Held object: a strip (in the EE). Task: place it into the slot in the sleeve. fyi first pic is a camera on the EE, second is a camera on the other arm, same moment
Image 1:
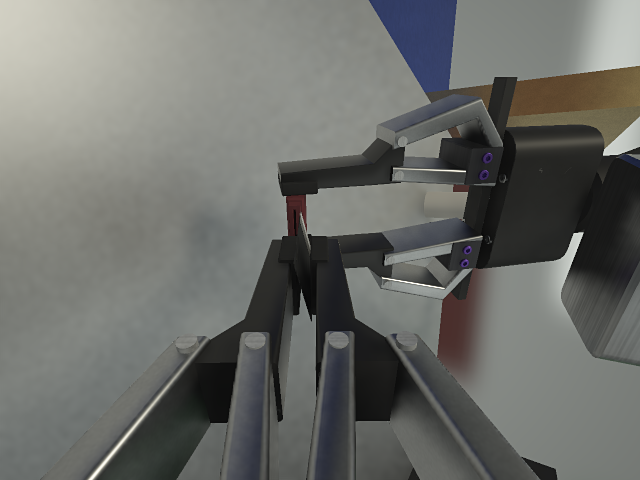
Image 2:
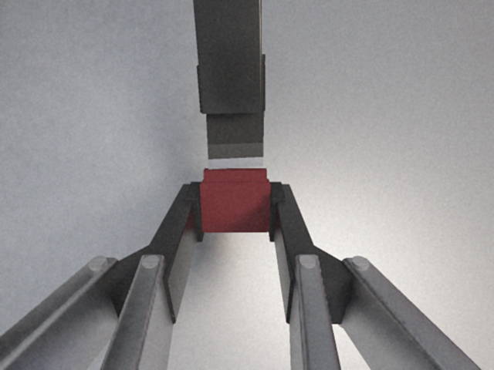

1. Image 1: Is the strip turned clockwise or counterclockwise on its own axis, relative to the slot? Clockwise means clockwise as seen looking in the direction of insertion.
counterclockwise
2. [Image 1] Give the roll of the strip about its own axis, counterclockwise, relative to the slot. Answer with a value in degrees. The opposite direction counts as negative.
12
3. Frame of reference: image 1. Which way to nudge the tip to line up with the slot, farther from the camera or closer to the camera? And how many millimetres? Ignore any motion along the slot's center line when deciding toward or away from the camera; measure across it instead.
farther, 1.3 mm
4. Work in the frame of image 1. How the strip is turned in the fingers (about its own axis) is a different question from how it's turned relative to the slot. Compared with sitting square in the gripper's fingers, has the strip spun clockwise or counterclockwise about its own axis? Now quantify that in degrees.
counterclockwise, 12 degrees
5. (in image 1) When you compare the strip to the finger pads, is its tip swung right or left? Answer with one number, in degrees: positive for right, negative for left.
0
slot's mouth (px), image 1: (295, 234)
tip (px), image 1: (307, 235)
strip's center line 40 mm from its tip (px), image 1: (303, 288)
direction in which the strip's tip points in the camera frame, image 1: [-0.01, -0.45, 0.89]
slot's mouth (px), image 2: (235, 169)
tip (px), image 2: (236, 167)
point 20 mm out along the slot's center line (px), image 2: (234, 122)
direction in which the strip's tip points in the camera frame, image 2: [0.00, 0.95, 0.31]
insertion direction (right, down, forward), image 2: [0.00, 0.95, 0.31]
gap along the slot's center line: 2.1 mm
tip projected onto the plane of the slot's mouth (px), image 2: (236, 172)
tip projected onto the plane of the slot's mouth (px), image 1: (307, 233)
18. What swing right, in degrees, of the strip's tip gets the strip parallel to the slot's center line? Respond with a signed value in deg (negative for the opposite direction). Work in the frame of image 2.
0
